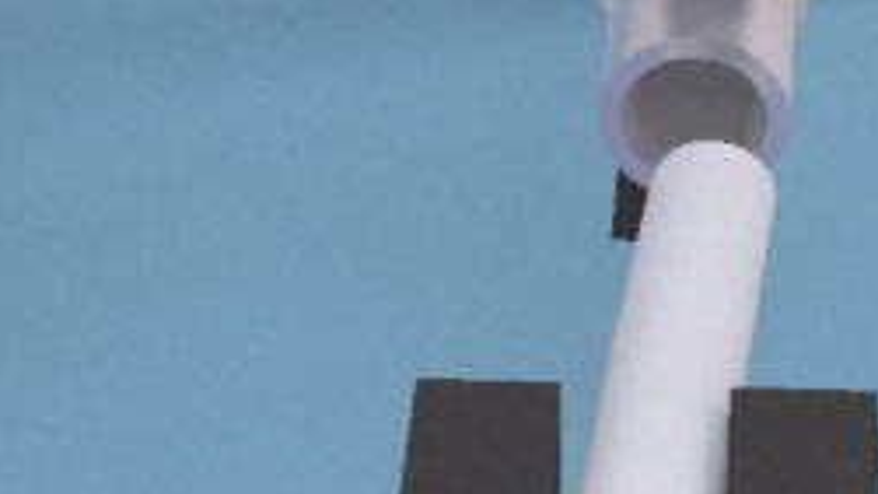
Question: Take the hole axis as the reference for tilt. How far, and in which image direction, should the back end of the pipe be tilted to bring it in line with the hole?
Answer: 5° to the right
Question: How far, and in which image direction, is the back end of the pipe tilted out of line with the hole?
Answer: 5° to the left
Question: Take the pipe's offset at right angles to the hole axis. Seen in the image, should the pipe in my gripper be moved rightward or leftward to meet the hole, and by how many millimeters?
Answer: Leftward, 2.0 mm
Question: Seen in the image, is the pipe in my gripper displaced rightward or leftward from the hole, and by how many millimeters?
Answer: Rightward, 2.0 mm
